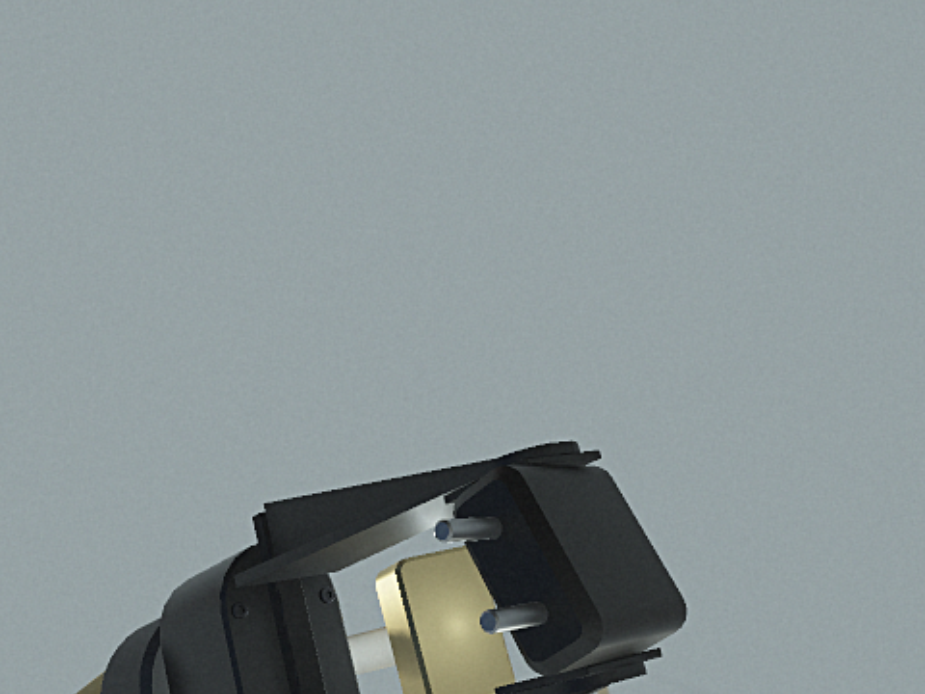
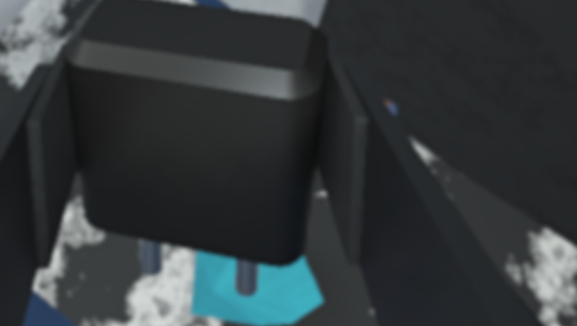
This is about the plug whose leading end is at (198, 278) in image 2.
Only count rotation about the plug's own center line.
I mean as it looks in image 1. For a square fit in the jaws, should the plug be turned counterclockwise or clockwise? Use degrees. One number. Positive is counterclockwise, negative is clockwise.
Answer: -14.7
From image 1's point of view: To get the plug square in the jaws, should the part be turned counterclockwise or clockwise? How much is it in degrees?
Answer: 14.7° clockwise
